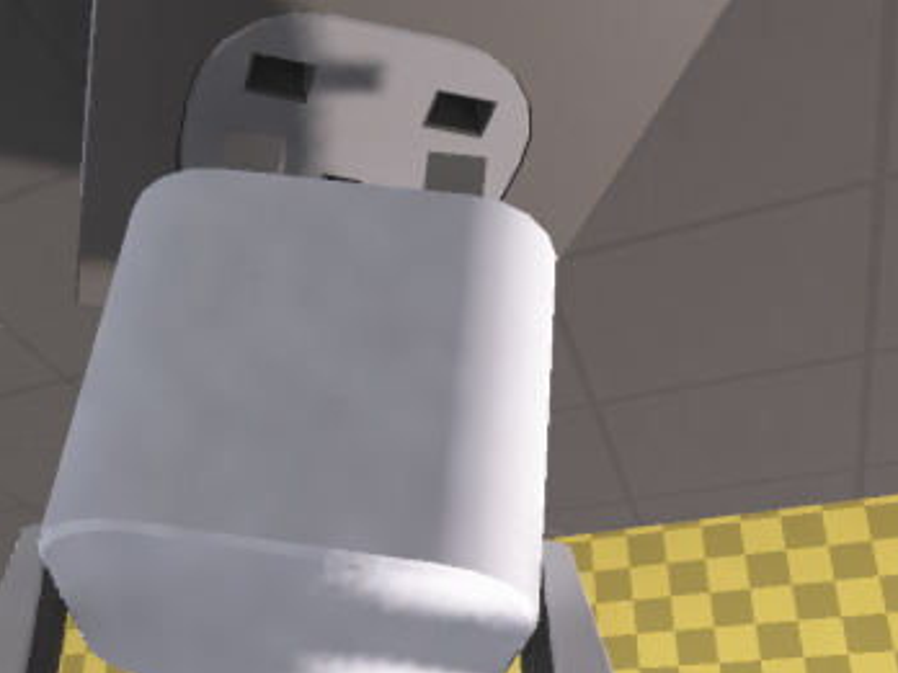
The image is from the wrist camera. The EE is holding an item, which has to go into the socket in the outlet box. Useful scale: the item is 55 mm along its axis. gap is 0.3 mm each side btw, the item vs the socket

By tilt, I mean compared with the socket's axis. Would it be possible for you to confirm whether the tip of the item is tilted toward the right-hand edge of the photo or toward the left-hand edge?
It is tilted toward the right-hand edge.

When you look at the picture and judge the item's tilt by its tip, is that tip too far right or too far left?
The tip is too far right.

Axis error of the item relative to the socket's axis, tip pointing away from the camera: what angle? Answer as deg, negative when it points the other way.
-2.6

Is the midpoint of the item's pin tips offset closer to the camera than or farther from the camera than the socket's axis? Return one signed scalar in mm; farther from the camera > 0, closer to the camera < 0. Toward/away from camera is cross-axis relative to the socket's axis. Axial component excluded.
-1.1

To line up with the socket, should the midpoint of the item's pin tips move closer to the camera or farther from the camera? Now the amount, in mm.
Farther, 1.1 mm

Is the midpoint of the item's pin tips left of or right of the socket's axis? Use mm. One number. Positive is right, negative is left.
+0.2

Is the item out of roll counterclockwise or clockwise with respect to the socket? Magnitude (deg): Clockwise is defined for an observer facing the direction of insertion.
Counterclockwise, 12.5°

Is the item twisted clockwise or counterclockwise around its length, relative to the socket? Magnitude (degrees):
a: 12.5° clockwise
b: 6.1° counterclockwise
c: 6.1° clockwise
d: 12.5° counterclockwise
d
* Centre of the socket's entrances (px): (348, 159)
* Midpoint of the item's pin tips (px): (350, 215)
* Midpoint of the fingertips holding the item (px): (292, 542)
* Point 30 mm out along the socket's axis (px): (349, 346)
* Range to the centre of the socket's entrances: 13.6 cm

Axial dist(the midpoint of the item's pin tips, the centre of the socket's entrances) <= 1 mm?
No
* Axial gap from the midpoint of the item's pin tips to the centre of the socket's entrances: 10.9 mm
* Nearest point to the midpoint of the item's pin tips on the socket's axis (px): (348, 222)
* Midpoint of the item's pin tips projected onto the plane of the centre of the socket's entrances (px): (349, 152)
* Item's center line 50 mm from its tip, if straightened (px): (353, 593)
